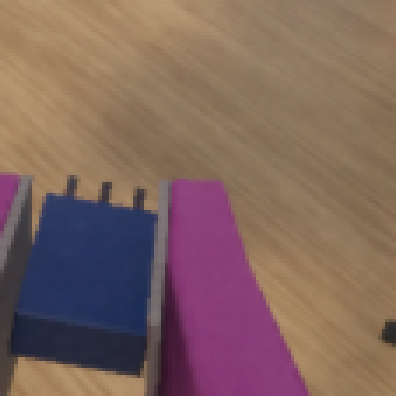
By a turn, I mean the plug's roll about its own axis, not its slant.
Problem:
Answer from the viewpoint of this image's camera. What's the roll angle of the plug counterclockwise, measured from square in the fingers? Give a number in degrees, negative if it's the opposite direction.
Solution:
-9
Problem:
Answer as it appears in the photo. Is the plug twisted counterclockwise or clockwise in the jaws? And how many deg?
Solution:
9° clockwise
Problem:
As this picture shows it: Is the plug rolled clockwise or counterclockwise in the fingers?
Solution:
Clockwise
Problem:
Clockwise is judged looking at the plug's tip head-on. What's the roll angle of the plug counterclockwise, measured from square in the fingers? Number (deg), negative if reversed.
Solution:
9
